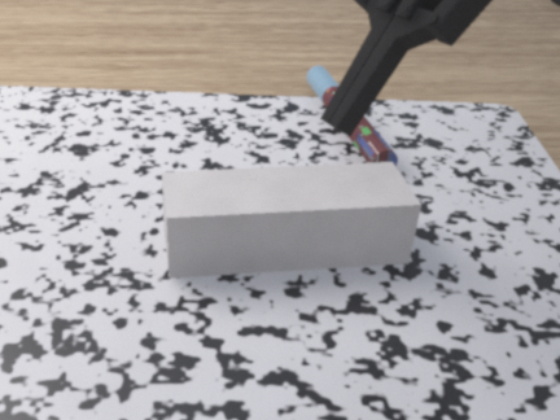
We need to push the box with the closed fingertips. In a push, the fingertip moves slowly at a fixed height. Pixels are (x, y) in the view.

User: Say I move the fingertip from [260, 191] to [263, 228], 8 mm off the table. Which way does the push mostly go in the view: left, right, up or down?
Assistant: down

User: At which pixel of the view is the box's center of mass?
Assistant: [285, 217]

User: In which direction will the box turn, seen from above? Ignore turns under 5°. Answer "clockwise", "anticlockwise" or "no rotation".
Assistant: anticlockwise
